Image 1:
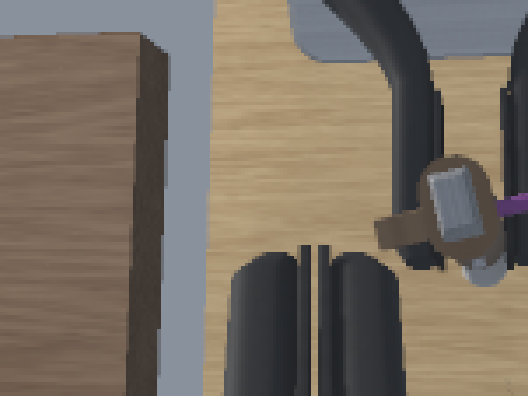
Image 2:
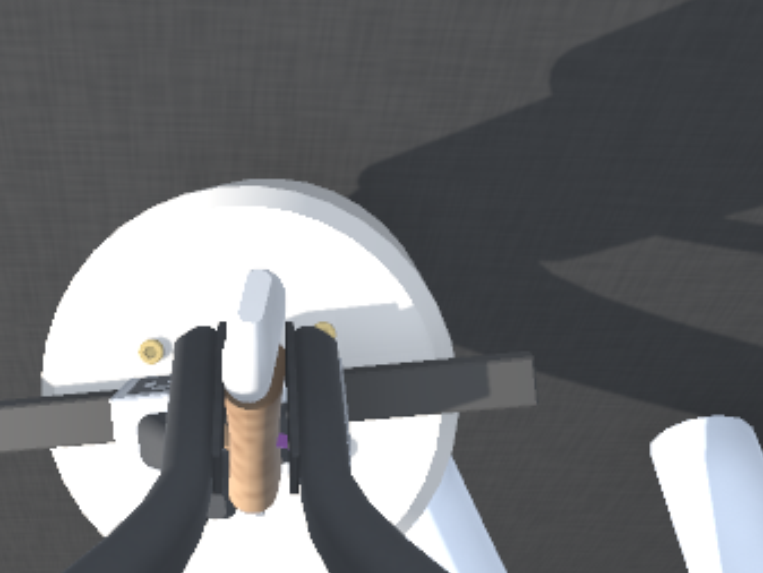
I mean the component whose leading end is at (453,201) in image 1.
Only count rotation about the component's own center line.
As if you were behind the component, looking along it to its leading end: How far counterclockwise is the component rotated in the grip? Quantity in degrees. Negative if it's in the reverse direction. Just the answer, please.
-11

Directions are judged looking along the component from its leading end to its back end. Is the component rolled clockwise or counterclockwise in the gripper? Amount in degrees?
Counterclockwise, 11°

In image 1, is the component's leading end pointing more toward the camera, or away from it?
Toward

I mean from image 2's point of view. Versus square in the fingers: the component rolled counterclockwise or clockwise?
Clockwise

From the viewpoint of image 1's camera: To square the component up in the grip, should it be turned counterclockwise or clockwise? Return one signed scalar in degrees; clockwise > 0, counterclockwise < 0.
11
